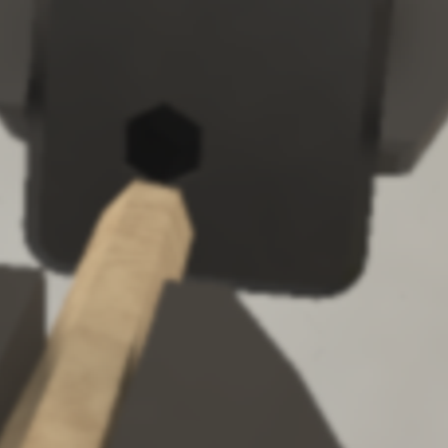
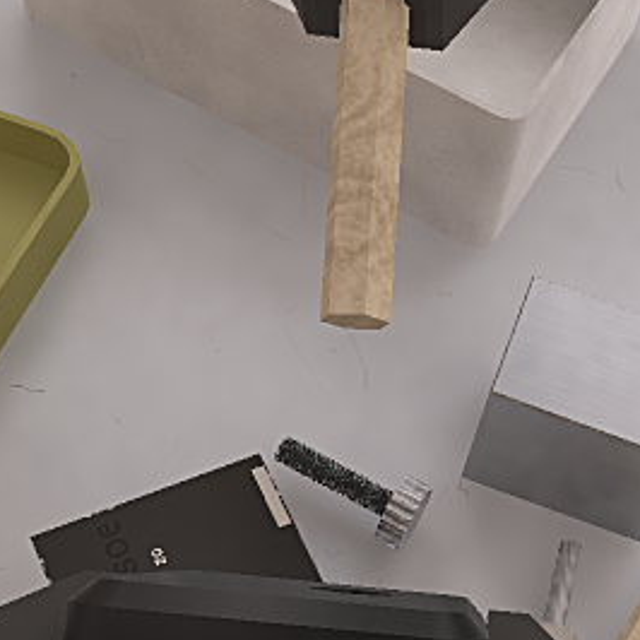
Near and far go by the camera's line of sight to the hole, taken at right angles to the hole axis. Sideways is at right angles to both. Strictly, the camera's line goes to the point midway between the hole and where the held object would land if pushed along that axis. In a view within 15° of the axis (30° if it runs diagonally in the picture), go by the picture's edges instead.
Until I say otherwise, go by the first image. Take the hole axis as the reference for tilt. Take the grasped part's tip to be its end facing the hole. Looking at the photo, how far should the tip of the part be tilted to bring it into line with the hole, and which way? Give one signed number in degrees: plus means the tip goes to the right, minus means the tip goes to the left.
2°

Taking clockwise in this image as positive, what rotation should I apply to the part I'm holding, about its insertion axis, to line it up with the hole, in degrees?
+22°

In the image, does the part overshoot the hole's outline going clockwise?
No.

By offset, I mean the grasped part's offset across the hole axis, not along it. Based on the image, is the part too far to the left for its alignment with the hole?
No
